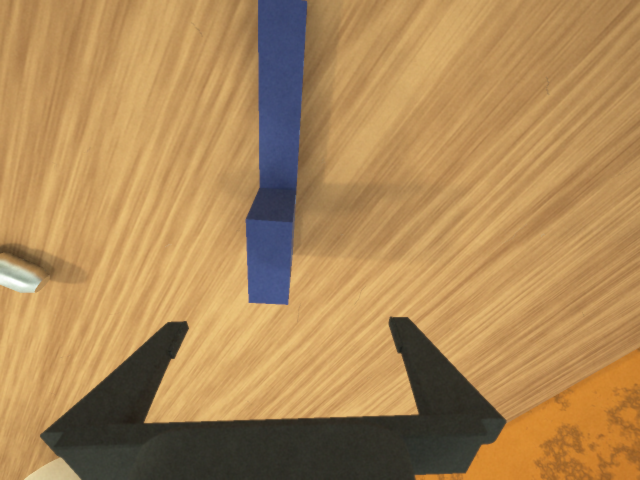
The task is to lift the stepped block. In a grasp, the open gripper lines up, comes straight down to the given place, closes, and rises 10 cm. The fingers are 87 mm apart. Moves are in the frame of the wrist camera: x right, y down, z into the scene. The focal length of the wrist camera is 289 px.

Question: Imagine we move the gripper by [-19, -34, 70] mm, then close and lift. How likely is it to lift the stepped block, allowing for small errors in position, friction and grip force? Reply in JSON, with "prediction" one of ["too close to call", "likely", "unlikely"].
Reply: {"prediction": "likely"}
